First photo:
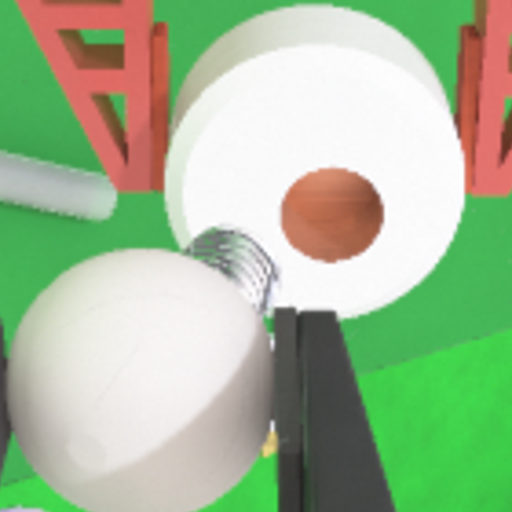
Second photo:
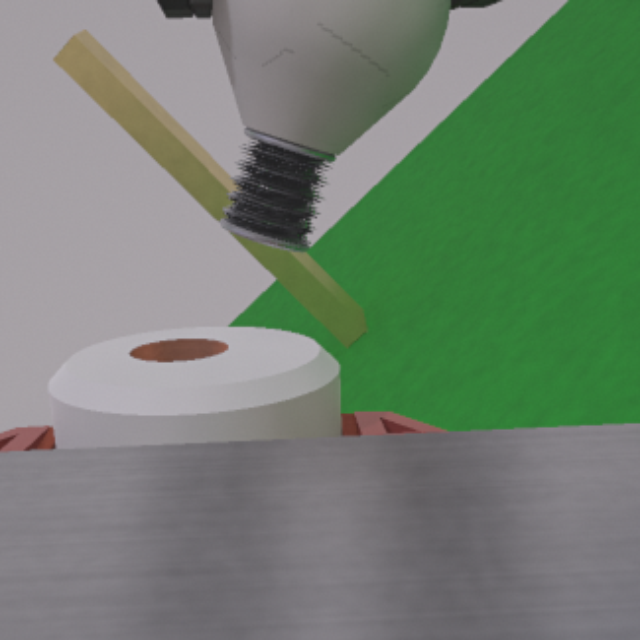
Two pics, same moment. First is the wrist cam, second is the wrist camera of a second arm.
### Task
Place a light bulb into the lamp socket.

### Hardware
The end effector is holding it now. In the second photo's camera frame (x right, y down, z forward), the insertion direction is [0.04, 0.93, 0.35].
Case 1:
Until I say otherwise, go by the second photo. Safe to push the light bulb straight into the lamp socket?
No. Swing the light bulb's back end 19° left, pivoting on its leading end. Move the light bulb 12 mm left. Then slide it straight in.
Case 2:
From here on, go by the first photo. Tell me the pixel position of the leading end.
[234, 270]
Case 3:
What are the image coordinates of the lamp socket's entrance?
[331, 215]
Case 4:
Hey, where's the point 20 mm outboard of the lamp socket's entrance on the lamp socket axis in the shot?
[338, 289]
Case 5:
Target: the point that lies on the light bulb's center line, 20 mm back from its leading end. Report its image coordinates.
[170, 349]
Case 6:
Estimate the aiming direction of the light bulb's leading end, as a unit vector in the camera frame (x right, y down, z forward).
[0.36, -0.40, 0.84]
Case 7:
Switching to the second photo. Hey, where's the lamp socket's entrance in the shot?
[179, 349]
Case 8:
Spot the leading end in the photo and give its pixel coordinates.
[263, 238]
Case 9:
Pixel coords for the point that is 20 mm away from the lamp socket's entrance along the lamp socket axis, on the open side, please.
[165, 186]
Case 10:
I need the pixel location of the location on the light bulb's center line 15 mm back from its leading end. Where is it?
[298, 114]
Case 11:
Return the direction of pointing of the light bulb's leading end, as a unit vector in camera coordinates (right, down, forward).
[-0.29, 0.90, 0.33]
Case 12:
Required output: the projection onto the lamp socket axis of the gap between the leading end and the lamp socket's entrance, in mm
13
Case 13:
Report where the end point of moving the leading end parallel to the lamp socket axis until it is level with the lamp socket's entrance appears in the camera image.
[269, 343]
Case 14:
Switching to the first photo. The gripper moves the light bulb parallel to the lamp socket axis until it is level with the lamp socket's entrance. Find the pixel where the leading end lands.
[236, 223]
